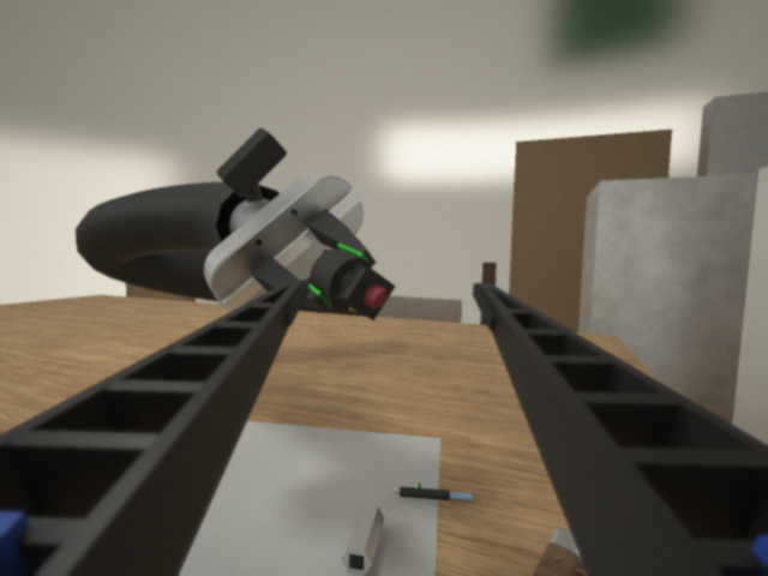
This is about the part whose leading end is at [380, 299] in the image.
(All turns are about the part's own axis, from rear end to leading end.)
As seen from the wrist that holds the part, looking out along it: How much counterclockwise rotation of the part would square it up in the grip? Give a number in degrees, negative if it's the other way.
+16
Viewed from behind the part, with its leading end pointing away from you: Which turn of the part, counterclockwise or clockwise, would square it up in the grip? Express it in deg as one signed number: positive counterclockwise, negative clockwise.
+16
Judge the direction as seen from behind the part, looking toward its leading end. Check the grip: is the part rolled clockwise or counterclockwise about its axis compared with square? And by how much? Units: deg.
clockwise, 16°
